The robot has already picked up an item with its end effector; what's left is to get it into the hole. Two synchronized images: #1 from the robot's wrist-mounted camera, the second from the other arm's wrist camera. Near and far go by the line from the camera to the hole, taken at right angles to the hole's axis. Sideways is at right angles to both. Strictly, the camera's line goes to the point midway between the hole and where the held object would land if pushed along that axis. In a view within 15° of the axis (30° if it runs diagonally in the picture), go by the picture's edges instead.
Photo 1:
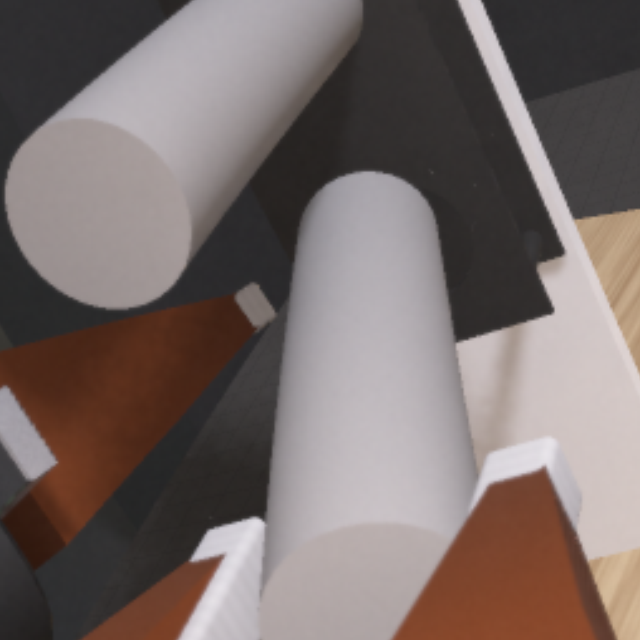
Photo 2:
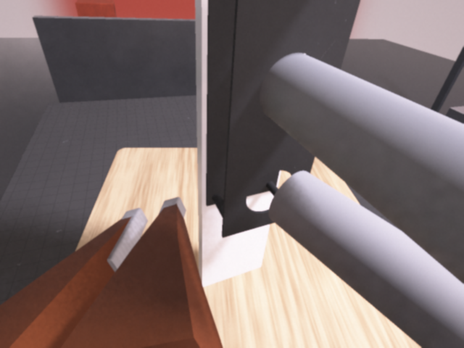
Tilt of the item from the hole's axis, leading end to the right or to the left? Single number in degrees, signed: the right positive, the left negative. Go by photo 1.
-10

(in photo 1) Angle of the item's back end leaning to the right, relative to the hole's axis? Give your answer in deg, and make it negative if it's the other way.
10

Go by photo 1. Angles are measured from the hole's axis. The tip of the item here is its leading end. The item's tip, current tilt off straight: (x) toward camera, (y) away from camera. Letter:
y

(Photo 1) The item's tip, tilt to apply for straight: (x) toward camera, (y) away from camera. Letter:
x

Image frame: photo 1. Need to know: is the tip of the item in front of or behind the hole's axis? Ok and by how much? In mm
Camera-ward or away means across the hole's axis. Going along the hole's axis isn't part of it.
6.2 mm in front

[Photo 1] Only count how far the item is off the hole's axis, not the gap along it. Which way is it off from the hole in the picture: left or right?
Left

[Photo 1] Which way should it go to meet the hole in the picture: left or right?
Right
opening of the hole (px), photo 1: (406, 246)
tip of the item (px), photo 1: (368, 239)
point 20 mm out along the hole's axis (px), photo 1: (384, 298)
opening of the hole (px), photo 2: (270, 192)
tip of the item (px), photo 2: (290, 196)
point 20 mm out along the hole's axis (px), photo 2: (293, 221)
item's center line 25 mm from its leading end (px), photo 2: (341, 234)
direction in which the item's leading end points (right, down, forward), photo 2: [-0.62, -0.50, 0.61]
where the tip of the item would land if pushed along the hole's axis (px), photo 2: (273, 177)
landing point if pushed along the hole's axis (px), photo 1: (385, 204)
